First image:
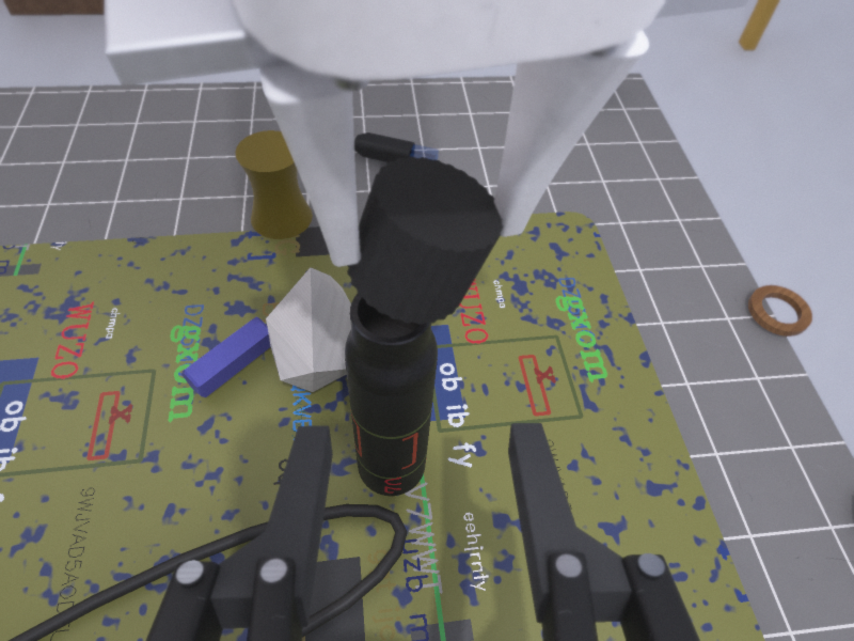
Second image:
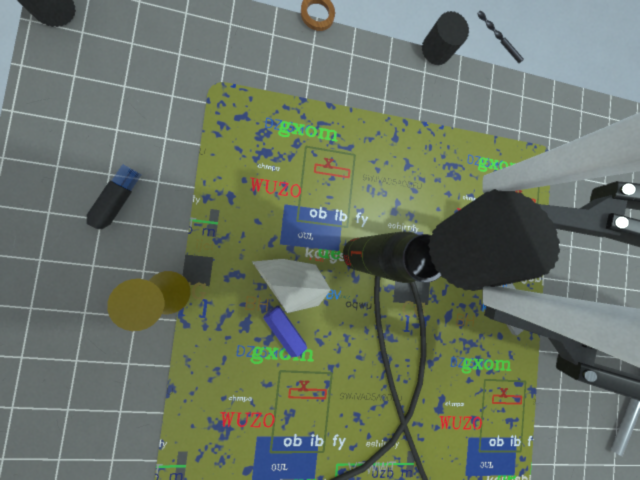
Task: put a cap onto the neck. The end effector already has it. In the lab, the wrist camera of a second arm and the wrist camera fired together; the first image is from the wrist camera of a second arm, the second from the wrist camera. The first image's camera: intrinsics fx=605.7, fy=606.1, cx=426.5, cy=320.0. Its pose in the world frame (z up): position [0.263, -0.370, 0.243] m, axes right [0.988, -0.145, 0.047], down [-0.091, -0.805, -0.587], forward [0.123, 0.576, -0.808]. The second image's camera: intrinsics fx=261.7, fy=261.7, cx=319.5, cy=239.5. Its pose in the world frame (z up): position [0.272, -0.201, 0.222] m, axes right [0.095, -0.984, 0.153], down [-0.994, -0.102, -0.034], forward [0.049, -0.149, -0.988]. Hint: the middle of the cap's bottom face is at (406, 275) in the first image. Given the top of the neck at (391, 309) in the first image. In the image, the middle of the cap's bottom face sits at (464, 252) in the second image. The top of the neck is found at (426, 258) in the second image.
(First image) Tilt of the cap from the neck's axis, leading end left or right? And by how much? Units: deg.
17 degrees left
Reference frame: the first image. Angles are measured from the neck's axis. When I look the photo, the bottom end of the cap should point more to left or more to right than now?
right
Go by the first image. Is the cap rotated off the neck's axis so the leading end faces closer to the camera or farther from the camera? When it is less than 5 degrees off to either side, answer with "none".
none
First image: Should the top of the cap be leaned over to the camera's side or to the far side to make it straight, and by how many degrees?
To the camera's side, 4 degrees.
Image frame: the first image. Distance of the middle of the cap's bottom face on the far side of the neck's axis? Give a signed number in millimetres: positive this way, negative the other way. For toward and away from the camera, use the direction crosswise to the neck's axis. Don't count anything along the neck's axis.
-4.0
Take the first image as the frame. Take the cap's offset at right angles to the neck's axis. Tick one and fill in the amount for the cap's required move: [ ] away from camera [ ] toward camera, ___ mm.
Away from camera, 4.0 mm
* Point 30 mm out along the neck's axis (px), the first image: (391, 234)
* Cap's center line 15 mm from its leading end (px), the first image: (425, 232)
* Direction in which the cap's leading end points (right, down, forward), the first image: [-0.33, 0.61, 0.72]
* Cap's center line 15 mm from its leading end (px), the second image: (492, 240)
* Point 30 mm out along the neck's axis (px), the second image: (472, 261)
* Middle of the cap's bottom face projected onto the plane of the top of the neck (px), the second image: (435, 252)
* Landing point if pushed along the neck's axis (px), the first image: (404, 321)
